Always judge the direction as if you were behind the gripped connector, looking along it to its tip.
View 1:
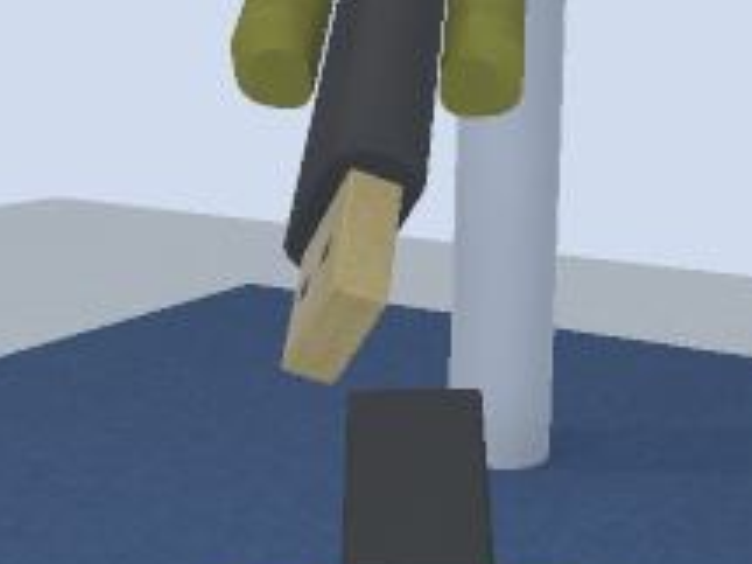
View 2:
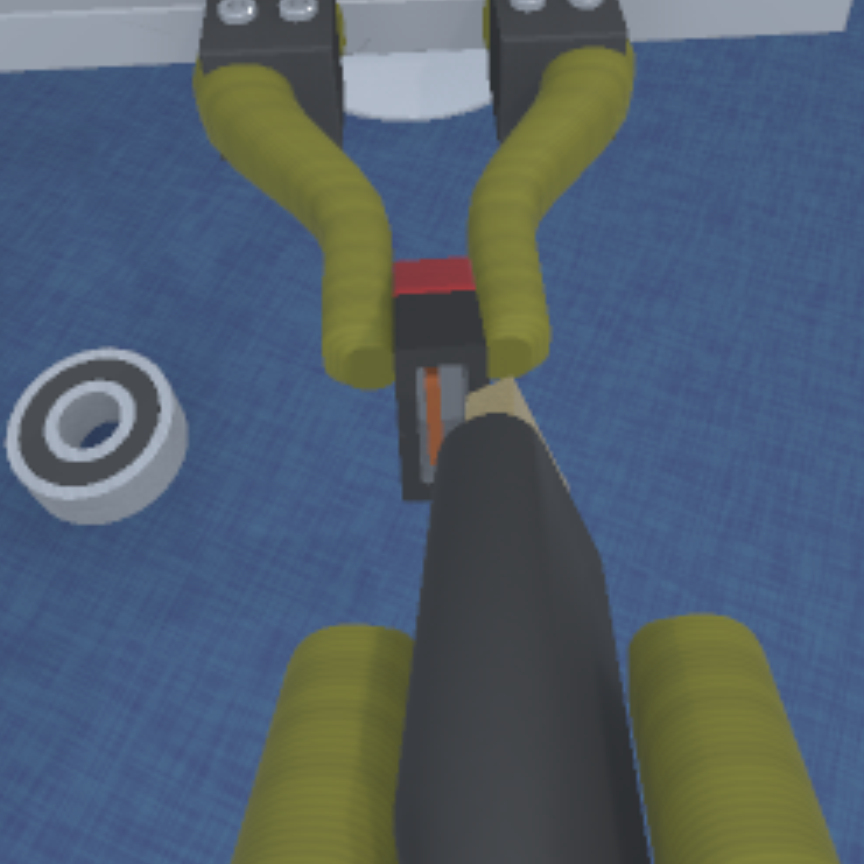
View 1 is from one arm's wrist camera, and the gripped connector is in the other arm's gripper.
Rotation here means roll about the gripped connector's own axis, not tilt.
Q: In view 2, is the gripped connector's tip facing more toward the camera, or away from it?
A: Away
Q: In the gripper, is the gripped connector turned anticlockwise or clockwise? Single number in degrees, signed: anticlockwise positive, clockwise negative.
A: 23.5
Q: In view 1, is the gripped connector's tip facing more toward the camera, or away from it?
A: Toward
